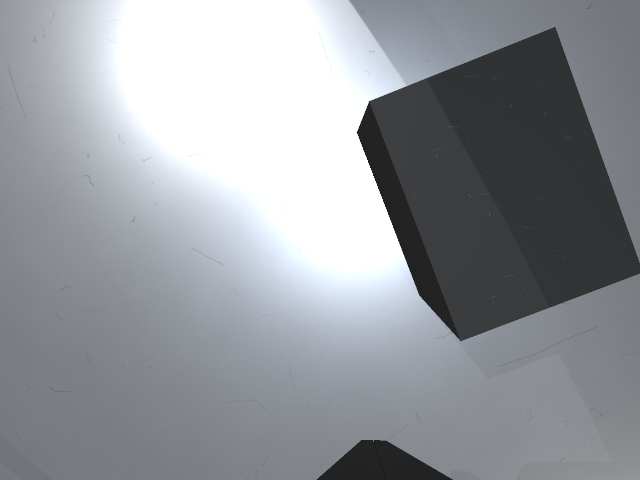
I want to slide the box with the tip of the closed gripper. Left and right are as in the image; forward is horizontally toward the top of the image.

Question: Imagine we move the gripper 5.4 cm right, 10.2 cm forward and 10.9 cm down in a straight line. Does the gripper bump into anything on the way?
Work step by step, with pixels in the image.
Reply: Path of the gripper's tip: [373, 453] to [488, 89]
Height above the table: 14.5 cm to 3.6 cm
After 8.2 cm, a finger hits the box at [448, 224].
Answer: Yes.
